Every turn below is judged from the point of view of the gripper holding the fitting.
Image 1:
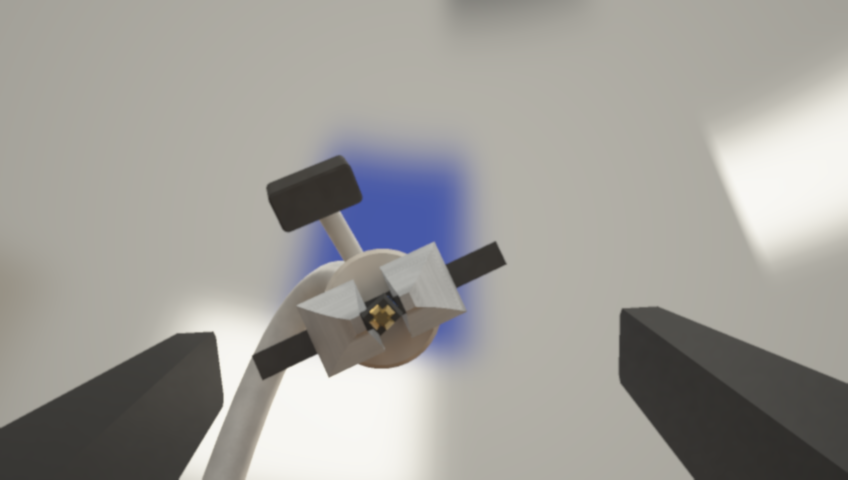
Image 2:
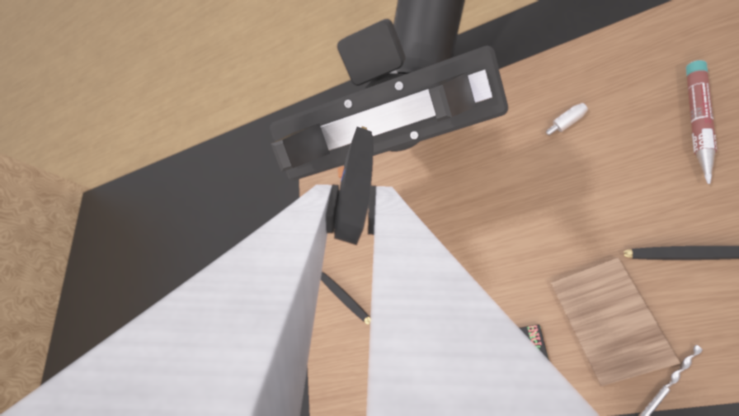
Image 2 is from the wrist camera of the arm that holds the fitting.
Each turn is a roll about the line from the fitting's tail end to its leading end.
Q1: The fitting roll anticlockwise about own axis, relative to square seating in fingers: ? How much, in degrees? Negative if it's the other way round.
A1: -19

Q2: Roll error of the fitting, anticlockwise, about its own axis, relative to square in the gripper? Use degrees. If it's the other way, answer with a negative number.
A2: -19
